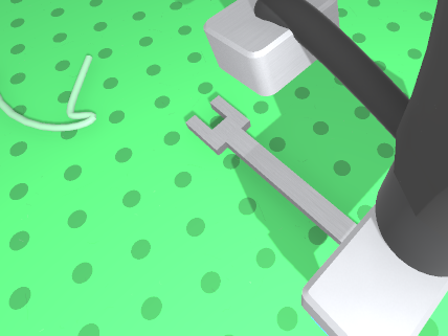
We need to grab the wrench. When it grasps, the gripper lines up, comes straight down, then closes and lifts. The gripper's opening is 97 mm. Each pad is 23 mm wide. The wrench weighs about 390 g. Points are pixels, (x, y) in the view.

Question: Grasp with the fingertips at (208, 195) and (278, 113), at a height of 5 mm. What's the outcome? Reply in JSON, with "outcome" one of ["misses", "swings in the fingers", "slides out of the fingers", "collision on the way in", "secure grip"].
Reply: {"outcome": "secure grip"}
